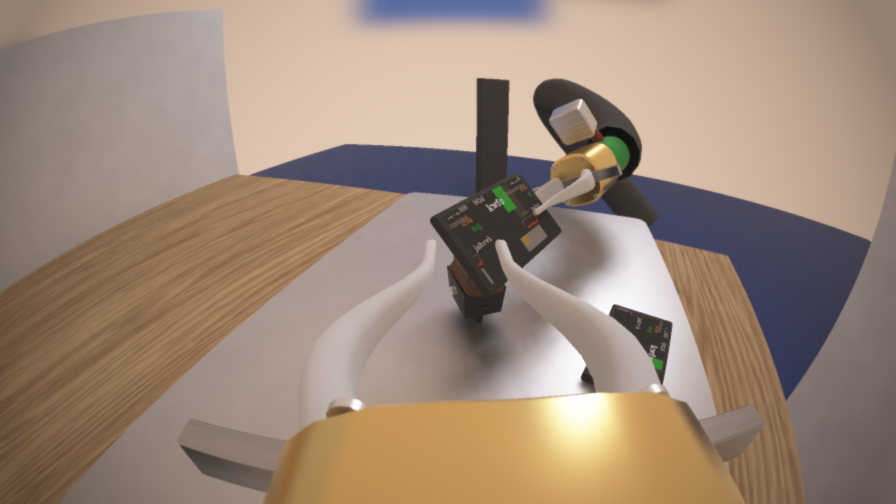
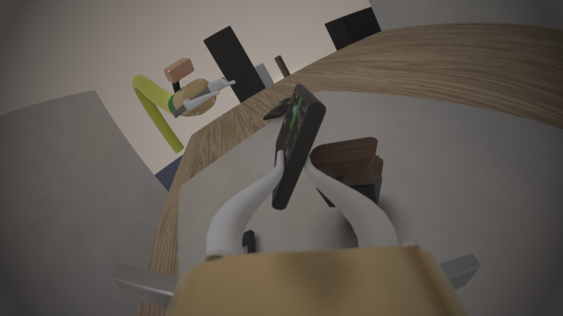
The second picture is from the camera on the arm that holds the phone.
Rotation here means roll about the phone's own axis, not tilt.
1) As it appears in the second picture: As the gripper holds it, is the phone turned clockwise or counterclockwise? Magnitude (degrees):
18.5 degrees clockwise
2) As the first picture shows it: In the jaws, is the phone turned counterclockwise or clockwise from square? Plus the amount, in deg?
18.5 degrees counterclockwise
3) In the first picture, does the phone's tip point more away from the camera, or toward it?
toward
